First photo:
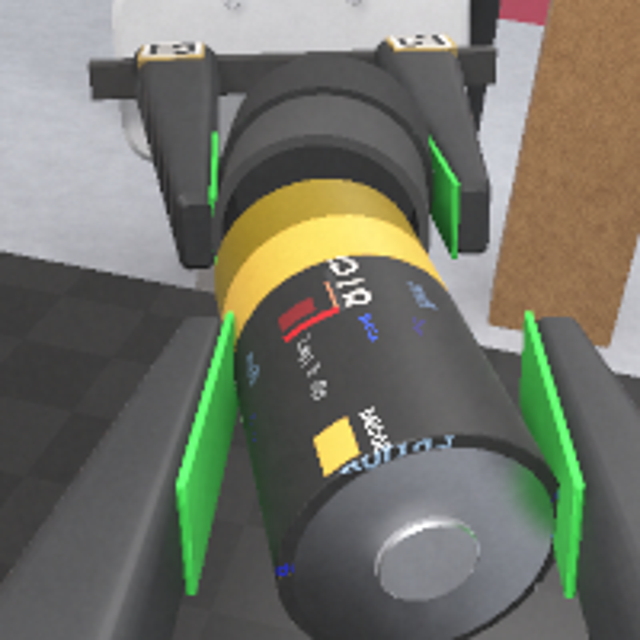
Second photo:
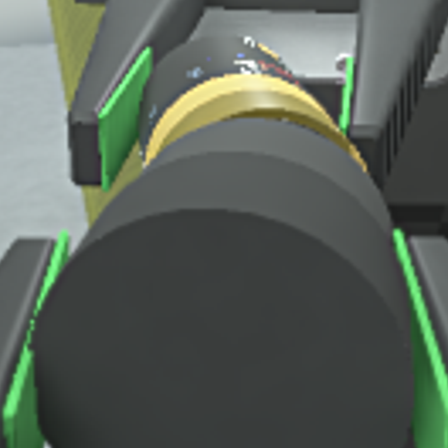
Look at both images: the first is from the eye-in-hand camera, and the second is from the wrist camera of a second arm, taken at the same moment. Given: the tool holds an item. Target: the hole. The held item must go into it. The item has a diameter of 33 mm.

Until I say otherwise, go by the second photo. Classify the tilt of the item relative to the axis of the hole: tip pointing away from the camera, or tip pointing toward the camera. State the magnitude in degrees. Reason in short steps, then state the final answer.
Tip at (264, 217)
50 mm back along its center line: (226, 130)
If it were straight, that would be at (291, 122)
The difference has a component of 22.9 px away from the camera
At about 5.03 px/mm, that's 22.9 / 5.03 = 4.6 mm
Its rear end leans asin(4.6 / 50) = 5° that way, so its tip points toward the camera
So: Toward, 5°
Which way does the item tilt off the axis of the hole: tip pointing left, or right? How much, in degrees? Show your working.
Tip at (264, 217)
50 mm back along its center line: (226, 130)
If it were straight, that would be at (291, 122)
The difference has a component of 60.6 px left
At about 5.3 px/mm, that's 60.6 / 5.3 = 11.4 mm
Its rear end leans asin(11.4 / 50) = 13° that way, so its tip points right
So: Right, 13°
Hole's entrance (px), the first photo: (320, 236)
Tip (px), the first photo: (317, 271)
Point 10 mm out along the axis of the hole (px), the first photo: (317, 265)
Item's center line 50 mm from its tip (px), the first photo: (399, 485)
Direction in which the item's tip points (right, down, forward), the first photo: [-0.22, -0.47, 0.85]
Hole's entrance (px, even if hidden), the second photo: (255, 249)
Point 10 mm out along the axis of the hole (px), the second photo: (263, 222)
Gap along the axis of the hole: 12.0 mm
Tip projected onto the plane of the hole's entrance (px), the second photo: (255, 249)
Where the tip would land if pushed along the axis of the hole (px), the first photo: (320, 236)
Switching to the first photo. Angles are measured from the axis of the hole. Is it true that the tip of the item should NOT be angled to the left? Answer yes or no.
yes
